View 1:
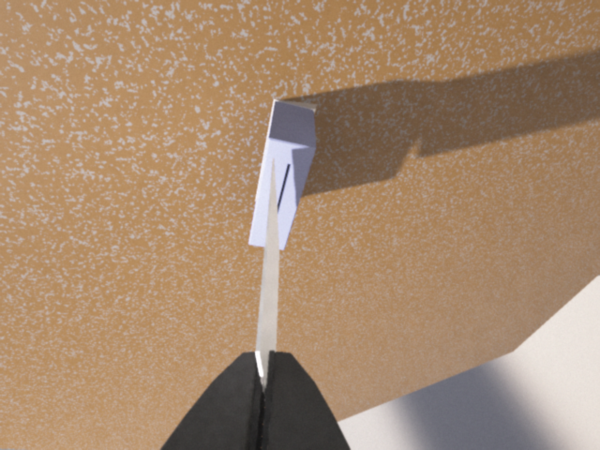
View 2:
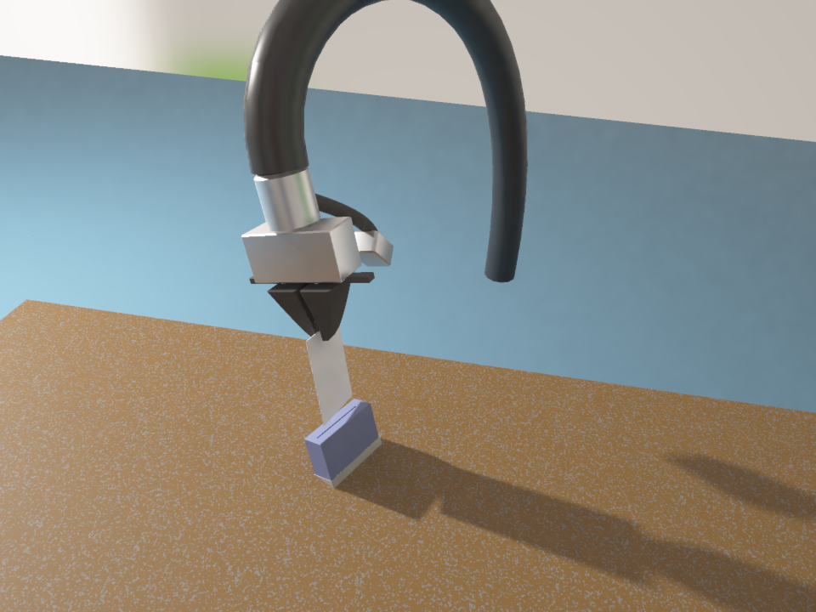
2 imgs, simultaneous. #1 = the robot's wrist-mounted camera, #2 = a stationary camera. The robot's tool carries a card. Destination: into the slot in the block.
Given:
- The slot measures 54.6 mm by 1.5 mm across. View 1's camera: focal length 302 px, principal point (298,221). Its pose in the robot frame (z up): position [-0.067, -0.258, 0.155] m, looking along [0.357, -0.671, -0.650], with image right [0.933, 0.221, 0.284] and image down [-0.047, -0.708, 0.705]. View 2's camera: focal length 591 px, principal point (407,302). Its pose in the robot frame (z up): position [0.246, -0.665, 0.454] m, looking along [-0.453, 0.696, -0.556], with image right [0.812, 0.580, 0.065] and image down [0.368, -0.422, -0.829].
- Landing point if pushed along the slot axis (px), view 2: (340,417)
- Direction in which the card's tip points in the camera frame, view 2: [0.13, 0.92, 0.36]
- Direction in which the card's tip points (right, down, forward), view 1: [-0.02, -0.65, 0.76]
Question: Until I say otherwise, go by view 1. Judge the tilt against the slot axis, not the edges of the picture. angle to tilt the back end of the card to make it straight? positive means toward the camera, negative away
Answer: -3°
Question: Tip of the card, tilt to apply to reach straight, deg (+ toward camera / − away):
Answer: 3°
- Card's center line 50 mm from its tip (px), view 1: (272,291)
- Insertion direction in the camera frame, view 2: [0.18, 0.90, 0.39]
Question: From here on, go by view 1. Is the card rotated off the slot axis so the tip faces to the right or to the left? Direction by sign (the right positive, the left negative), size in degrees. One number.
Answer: -2
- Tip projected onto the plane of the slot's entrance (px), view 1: (277,196)
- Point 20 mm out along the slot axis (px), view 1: (275,234)
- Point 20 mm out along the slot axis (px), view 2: (332,404)
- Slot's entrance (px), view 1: (278,207)
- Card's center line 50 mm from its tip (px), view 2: (329,363)
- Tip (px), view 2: (338,410)
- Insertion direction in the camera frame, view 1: [0.01, -0.68, 0.73]
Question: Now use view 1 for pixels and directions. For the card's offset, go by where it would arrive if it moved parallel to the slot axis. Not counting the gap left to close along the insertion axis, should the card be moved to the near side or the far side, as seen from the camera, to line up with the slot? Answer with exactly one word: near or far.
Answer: far
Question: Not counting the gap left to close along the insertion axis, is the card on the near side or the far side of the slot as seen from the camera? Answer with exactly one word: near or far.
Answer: near
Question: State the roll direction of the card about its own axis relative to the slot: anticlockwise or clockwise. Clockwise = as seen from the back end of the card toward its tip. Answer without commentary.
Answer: Anticlockwise
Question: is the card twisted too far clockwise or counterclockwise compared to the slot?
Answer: counterclockwise
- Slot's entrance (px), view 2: (337,421)
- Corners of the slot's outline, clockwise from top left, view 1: (287,165), (290,165), (271,241), (268,240)
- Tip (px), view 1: (276,207)
